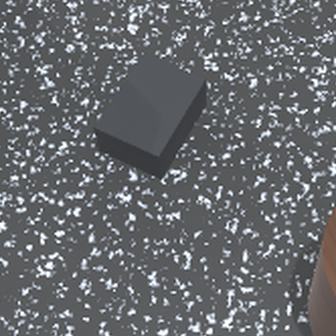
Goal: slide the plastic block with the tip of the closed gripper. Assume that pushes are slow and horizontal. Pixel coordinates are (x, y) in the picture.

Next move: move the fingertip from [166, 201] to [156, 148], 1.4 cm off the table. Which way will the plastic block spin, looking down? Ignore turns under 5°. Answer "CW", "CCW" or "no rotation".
no rotation
